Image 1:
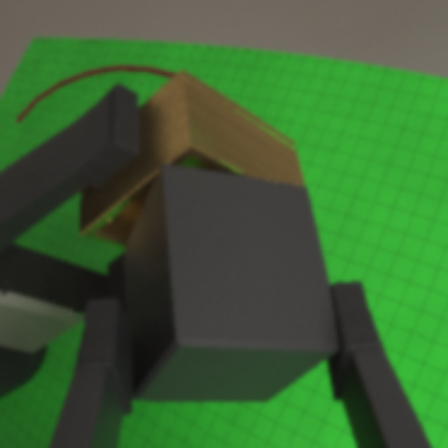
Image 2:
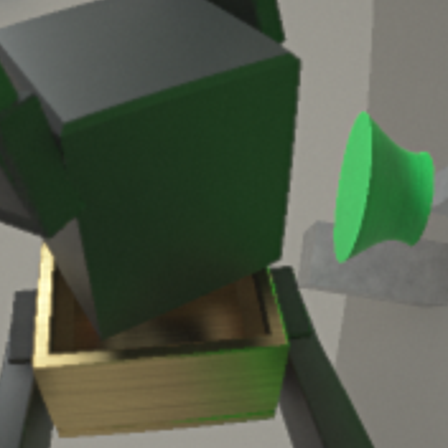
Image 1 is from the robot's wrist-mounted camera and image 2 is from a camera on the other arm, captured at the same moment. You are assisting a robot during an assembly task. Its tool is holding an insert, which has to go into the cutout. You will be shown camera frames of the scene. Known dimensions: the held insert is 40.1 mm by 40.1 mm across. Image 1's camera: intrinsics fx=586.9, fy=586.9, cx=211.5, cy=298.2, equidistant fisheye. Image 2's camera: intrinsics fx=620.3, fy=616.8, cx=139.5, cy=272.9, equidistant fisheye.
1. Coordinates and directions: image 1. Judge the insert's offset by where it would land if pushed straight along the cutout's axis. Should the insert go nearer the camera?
No

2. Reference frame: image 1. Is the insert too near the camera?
Yes

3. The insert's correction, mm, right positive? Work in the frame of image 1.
-4.3 mm

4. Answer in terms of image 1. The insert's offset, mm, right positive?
4.3 mm

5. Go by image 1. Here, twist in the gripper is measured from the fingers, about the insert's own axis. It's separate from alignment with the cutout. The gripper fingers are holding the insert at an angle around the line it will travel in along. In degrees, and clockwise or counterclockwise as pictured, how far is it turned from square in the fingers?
23.4 degrees, clockwise

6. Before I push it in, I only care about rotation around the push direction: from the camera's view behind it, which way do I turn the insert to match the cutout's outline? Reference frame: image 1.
Clockwise

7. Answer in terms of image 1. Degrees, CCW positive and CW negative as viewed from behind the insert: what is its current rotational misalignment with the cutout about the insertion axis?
23.8°

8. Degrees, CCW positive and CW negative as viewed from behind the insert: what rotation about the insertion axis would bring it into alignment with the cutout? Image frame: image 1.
-23.8°
